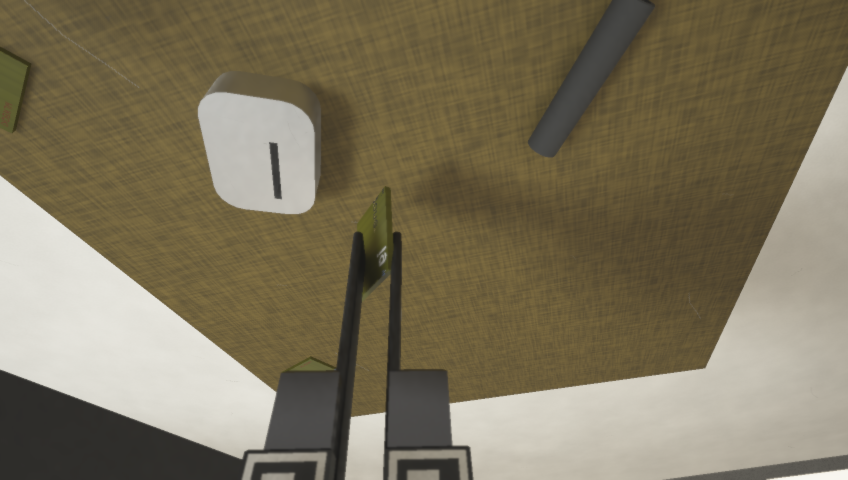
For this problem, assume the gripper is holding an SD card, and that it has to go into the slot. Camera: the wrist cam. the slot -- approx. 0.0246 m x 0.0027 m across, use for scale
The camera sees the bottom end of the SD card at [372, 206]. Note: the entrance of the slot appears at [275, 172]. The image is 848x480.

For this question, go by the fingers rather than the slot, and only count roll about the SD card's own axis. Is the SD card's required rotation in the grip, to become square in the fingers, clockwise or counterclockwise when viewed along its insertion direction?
Counterclockwise
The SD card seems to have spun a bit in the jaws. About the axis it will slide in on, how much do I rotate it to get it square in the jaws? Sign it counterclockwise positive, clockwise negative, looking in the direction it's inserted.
29°
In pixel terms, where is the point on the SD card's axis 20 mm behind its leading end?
[373, 254]
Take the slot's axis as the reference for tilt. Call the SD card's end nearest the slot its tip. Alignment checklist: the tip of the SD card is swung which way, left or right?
left
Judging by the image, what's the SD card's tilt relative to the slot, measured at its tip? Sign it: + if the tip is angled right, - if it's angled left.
-7°
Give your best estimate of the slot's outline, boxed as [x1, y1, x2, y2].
[269, 142, 281, 199]
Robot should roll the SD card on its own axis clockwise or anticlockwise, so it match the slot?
anticlockwise
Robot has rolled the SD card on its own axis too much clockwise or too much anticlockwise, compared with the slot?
clockwise
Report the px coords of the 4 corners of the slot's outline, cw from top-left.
[269, 142], [277, 143], [281, 199], [274, 198]
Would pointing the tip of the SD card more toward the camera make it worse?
Yes
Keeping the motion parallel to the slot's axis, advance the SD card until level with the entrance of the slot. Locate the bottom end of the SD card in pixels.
[374, 192]
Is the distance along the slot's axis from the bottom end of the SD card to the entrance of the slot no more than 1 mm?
No
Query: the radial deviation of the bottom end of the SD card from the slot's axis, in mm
35
